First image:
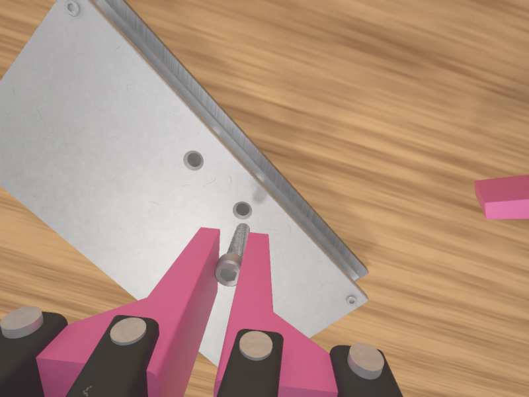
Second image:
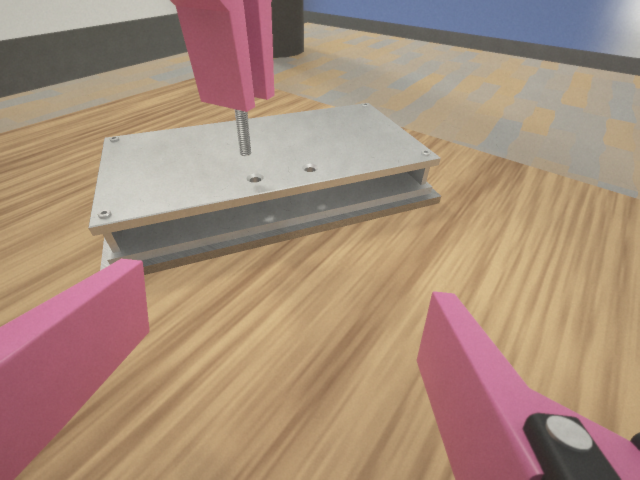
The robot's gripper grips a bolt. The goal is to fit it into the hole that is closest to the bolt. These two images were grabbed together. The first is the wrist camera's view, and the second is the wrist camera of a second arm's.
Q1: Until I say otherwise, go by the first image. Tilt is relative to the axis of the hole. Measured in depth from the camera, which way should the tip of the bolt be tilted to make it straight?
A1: Toward the camera
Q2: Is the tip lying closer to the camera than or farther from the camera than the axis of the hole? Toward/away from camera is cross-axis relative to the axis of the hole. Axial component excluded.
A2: farther
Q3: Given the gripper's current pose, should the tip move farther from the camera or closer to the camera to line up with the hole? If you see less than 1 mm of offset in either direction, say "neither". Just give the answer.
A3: closer
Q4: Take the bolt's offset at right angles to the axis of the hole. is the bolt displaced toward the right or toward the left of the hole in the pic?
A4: toward the right
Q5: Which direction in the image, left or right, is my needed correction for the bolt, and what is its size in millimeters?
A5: Left, 2 mm
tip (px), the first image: (243,229)
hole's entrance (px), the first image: (242,210)
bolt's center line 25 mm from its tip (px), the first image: (231,266)
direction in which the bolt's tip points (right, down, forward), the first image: [0.06, -0.30, 0.95]
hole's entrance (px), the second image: (255,177)
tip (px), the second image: (245,153)
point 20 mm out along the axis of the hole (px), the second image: (249,135)
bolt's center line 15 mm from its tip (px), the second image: (241,118)
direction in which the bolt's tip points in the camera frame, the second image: [-0.05, 0.73, 0.68]
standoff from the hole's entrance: 12 mm
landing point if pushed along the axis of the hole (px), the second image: (249,179)
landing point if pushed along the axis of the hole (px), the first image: (247,215)
